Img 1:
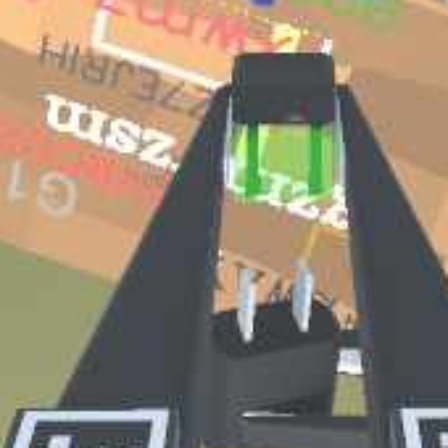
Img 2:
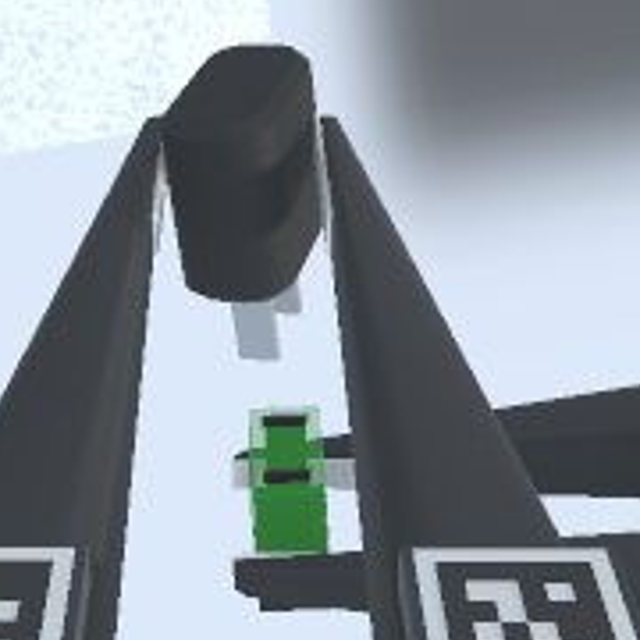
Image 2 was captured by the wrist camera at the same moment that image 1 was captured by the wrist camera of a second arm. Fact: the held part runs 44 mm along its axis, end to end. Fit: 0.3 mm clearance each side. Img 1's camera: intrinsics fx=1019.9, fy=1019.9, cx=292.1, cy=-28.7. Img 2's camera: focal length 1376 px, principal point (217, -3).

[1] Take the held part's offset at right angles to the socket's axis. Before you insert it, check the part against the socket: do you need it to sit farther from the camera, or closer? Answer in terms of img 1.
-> Closer

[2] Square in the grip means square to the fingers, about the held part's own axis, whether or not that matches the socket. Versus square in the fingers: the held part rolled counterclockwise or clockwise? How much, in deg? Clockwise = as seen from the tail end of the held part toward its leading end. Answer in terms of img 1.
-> clockwise, 18°

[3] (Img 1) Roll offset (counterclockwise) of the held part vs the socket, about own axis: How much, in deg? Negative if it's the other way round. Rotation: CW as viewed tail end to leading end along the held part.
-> -18

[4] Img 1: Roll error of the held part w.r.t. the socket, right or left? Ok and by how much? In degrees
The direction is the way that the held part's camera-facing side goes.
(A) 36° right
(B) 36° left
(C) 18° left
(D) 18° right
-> D

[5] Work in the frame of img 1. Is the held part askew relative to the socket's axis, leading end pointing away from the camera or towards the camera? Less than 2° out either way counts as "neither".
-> towards

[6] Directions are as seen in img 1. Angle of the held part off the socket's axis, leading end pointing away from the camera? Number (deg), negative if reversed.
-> -4

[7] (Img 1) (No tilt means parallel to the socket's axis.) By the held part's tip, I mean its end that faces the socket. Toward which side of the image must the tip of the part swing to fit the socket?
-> Left

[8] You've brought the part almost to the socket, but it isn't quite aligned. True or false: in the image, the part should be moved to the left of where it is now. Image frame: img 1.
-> False

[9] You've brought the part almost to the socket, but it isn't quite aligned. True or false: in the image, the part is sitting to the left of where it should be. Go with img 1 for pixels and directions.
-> True

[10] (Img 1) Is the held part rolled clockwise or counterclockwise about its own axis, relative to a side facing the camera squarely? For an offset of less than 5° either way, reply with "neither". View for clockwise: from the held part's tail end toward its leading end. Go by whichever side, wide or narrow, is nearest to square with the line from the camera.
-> clockwise
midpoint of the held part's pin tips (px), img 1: (277, 271)
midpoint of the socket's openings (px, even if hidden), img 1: (284, 185)
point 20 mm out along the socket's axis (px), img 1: (284, 266)
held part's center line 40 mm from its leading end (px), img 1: (264, 408)
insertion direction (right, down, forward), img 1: [0.00, -0.93, -0.36]
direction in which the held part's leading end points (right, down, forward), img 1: [0.08, -0.91, -0.41]
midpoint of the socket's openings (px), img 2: (285, 447)
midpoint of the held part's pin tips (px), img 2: (271, 334)
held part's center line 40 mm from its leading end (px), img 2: (238, 108)
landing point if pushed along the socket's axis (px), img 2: (279, 441)
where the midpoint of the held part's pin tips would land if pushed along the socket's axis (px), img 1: (276, 182)

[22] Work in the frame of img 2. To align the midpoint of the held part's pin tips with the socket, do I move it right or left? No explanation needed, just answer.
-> right

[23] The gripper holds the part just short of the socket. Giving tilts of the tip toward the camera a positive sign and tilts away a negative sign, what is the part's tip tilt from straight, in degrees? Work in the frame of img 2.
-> +5°

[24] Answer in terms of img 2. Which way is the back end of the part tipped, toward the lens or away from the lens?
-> Away from the lens
